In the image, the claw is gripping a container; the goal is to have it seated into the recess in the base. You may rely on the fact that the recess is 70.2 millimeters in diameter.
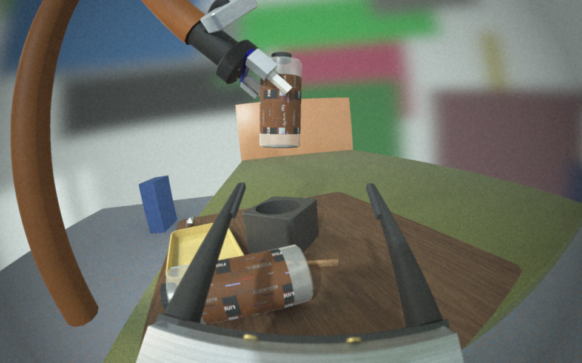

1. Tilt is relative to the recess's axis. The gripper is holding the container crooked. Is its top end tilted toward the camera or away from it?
toward
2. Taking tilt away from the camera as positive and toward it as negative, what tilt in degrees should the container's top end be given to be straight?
+4°
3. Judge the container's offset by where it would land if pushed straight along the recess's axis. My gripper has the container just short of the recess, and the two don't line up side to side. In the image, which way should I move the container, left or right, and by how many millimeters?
Left, 12.7 mm
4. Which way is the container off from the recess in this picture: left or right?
right
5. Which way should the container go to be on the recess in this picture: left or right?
left
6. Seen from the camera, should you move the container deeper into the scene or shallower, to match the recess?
Shallower
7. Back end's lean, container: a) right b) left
a
